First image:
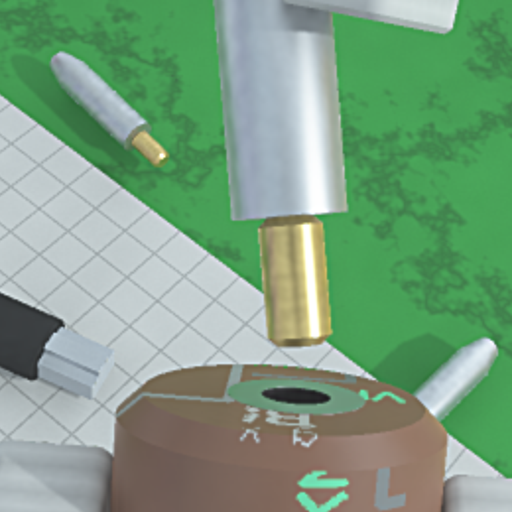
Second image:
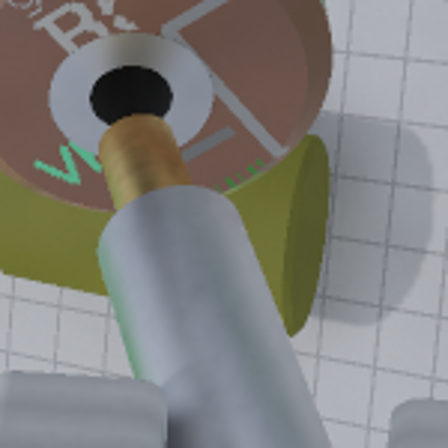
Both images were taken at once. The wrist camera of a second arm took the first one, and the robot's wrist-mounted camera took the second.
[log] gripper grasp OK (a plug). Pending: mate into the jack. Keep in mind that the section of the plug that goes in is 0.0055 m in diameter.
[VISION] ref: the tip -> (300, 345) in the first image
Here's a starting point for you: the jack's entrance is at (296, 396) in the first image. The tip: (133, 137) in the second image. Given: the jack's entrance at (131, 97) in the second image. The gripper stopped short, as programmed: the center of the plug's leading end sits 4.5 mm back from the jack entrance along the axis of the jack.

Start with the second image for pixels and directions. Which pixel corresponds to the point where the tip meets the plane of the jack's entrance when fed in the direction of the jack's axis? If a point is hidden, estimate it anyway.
(131, 98)
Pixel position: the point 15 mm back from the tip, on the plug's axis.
(184, 283)
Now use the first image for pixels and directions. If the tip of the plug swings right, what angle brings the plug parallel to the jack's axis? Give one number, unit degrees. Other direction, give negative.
-9
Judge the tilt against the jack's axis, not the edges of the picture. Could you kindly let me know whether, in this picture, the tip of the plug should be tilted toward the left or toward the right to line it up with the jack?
The tip should be tilted toward the left.
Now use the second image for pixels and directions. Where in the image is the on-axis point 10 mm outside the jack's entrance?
(136, 190)
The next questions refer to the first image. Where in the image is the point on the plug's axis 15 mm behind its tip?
(285, 168)
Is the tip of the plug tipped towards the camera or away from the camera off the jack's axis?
Towards
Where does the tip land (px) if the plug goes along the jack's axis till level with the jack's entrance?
(296, 396)
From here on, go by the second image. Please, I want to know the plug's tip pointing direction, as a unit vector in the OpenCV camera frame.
[-0.24, -0.64, 0.73]
